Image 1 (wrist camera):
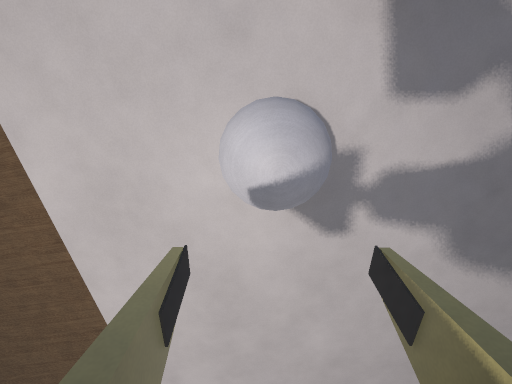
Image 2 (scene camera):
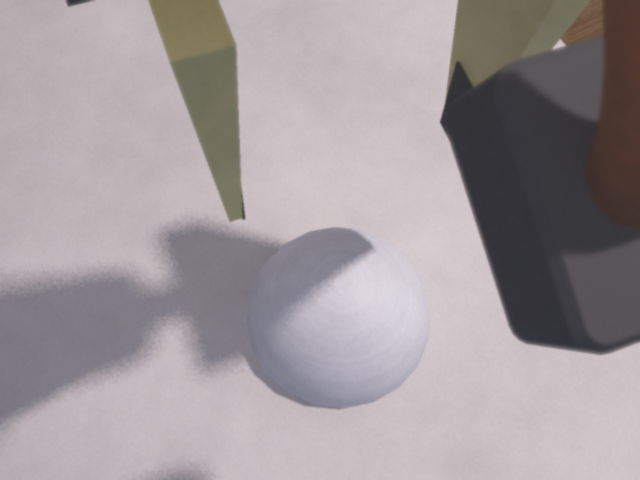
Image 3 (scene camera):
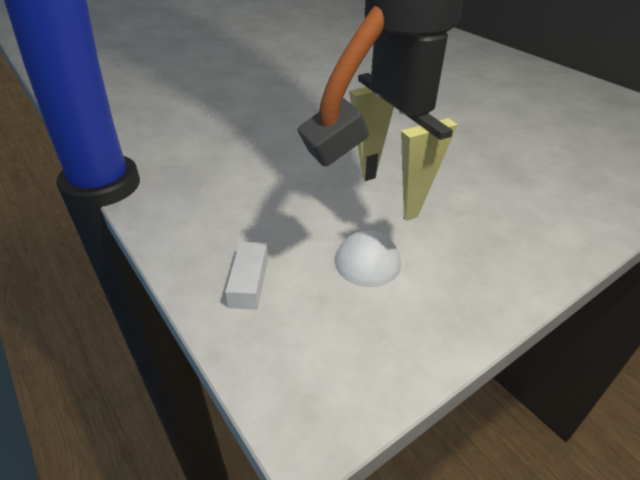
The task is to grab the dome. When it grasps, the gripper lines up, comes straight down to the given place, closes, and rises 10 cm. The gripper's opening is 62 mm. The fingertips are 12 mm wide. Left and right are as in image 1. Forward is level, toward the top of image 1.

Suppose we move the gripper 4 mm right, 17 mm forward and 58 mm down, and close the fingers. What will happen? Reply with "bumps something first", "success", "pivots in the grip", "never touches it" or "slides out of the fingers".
slides out of the fingers

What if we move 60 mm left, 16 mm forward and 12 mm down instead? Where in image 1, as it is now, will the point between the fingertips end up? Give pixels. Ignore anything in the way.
(107, 202)

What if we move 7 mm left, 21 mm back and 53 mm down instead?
(256, 229)
